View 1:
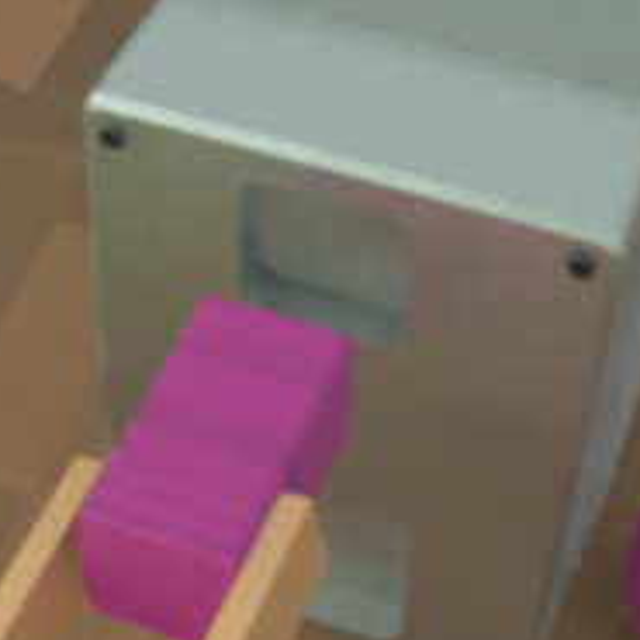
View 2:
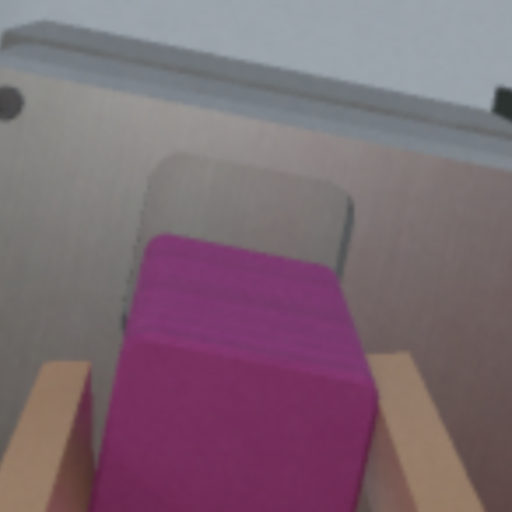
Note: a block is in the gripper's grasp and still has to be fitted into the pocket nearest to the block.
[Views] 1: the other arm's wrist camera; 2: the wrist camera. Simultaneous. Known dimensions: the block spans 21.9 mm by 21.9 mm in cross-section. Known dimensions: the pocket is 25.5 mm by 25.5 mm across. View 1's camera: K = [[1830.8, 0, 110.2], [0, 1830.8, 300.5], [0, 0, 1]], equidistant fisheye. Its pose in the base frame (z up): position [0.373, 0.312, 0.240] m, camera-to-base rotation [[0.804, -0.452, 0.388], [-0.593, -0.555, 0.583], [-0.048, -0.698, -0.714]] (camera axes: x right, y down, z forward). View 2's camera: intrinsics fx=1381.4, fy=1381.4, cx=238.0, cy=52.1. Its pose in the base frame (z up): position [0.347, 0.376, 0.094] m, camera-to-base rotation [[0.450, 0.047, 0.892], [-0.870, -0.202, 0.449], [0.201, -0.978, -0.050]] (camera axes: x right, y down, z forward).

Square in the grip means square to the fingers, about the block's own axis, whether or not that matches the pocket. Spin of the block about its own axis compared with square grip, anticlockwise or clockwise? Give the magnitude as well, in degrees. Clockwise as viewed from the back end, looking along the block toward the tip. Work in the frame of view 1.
12.9 degrees clockwise
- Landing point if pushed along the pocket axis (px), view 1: (317, 292)
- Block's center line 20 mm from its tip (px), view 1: (221, 472)
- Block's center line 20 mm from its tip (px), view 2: (227, 402)
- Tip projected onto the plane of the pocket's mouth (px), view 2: (224, 310)
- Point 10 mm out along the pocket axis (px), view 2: (239, 287)
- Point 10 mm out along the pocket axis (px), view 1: (296, 314)
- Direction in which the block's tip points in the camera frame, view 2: [-0.01, -0.08, 1.00]
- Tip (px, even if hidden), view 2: (225, 343)
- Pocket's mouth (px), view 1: (322, 267)
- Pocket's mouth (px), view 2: (237, 269)
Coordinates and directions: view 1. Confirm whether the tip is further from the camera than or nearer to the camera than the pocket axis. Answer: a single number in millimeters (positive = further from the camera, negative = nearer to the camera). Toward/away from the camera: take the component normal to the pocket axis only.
5.2
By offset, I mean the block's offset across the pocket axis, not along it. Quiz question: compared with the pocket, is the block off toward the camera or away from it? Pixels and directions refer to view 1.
Away from it
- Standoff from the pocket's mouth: 15.2 mm
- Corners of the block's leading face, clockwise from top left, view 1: (207, 292), (352, 335), (346, 435), (209, 392)
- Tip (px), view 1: (278, 365)
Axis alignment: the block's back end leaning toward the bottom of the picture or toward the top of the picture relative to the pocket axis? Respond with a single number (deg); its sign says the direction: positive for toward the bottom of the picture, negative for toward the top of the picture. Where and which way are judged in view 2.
1.3
